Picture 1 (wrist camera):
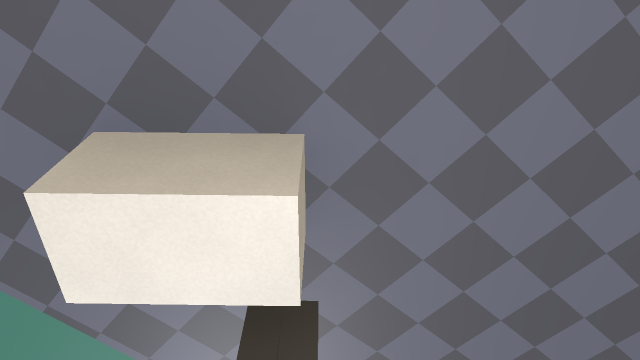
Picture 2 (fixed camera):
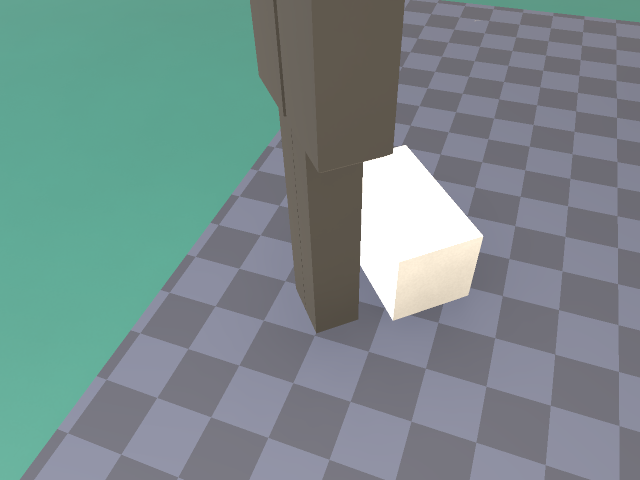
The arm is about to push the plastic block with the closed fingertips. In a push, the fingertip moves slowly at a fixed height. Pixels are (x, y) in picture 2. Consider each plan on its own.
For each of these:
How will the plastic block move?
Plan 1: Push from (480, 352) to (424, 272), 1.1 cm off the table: It slides along with almost no turn.
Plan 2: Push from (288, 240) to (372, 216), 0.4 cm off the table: It slides, and turns clockwise by about 30° (seen from above).
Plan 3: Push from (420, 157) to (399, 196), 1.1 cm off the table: It slides, and turns counterclockwise by about 20° (seen from above).
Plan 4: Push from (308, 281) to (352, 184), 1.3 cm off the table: It slides, and turns clockwise by about 25° (seen from above).
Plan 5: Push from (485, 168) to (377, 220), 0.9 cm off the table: It slides, and turns counterclockwise by about 25° (seen from above).
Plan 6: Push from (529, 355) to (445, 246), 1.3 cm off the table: It slides, and turns counterclockwise by about 10° (seen from above).
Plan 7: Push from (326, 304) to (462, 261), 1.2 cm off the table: It slides, and turns counterclockwise by about 55° (seen from above).
